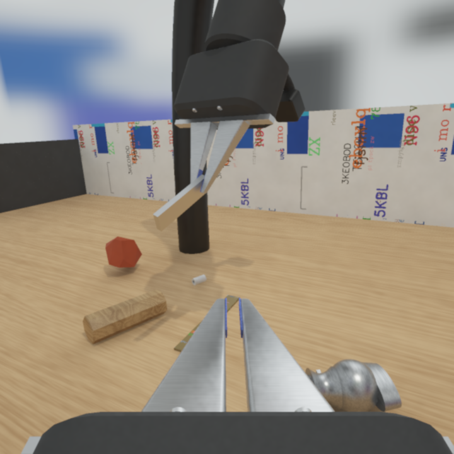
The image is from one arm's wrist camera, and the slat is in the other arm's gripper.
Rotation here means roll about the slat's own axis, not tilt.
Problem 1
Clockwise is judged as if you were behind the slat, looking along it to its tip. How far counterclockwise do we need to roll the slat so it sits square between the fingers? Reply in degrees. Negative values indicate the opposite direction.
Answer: -19

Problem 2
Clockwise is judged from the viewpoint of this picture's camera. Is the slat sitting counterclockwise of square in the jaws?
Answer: no

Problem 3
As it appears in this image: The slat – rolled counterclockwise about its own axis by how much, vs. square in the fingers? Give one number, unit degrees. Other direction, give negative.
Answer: -19

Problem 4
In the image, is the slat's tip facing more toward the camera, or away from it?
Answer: toward
